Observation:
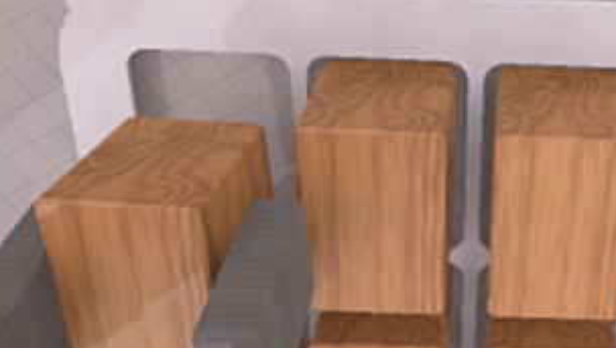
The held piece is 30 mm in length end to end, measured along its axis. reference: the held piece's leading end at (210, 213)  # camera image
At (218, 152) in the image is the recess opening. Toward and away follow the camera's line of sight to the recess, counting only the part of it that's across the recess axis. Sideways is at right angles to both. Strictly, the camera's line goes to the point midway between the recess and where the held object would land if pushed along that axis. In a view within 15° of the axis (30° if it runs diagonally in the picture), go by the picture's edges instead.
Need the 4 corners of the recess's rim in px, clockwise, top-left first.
(123, 47), (289, 54), (303, 245), (155, 240)

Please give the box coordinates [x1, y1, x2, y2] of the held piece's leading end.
[128, 117, 285, 302]

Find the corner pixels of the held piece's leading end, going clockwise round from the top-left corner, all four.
(128, 117), (262, 124), (285, 302), (162, 293)

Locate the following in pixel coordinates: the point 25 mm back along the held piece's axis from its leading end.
(149, 294)

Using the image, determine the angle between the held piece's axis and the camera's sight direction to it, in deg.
42 degrees

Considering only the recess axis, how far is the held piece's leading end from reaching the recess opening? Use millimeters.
17.3 mm

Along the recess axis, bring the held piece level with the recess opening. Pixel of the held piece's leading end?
(235, 166)

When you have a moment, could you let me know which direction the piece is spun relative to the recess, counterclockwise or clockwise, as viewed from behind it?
Counterclockwise

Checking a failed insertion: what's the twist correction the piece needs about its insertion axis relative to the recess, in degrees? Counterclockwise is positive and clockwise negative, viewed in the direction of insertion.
-3°

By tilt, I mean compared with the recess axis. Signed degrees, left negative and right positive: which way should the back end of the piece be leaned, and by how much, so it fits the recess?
+6°

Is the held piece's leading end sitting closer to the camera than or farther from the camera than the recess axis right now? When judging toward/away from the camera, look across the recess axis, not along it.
Farther

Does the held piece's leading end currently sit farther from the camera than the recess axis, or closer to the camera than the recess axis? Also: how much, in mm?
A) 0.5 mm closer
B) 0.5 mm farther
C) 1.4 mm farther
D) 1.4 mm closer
C
